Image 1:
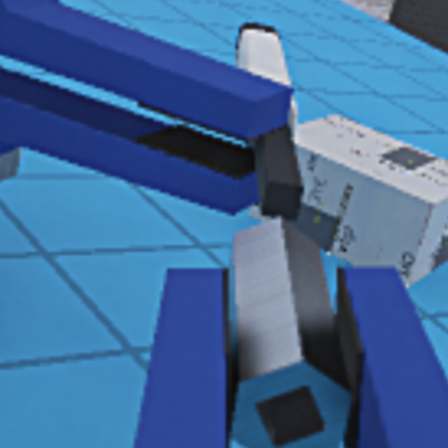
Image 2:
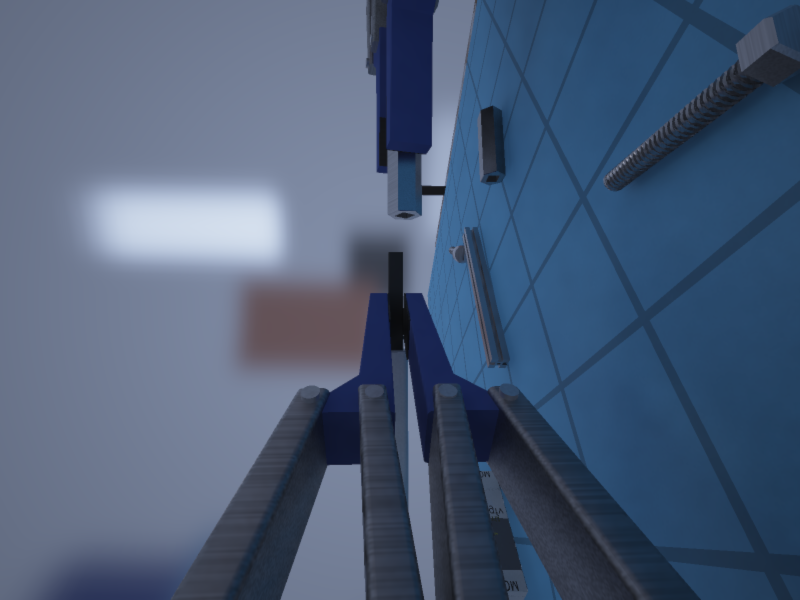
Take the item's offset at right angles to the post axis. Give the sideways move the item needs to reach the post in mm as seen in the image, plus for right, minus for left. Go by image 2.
-4 mm

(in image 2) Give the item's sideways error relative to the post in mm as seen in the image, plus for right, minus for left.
+4 mm

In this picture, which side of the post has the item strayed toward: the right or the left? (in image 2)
It has strayed toward the right.

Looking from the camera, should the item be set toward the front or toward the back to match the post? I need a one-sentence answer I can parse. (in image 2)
It should be set toward the back.

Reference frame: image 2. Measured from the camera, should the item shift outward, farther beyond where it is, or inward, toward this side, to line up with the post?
Outward

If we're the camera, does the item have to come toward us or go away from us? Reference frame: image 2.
away from us
